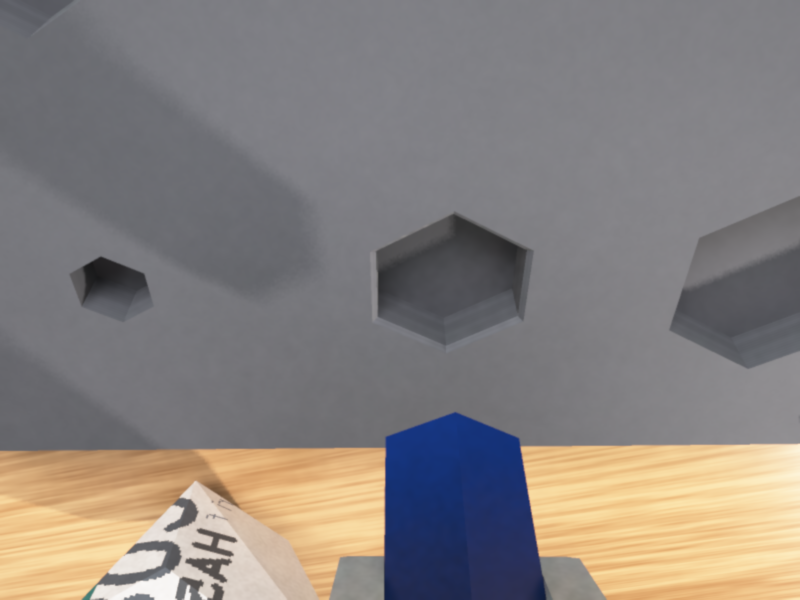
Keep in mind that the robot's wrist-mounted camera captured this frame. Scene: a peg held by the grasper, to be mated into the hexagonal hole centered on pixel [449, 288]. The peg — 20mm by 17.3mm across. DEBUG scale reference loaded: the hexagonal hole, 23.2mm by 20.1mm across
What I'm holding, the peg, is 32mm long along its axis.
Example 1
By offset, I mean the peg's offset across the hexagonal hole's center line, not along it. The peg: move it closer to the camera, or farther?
Closer
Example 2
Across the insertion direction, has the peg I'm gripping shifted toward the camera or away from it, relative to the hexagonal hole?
It has shifted away from the camera.
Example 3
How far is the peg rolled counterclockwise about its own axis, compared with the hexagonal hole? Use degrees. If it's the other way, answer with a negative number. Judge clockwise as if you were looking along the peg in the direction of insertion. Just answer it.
-1
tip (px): (449, 461)
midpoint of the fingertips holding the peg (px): (458, 573)
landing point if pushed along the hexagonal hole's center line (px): (442, 371)
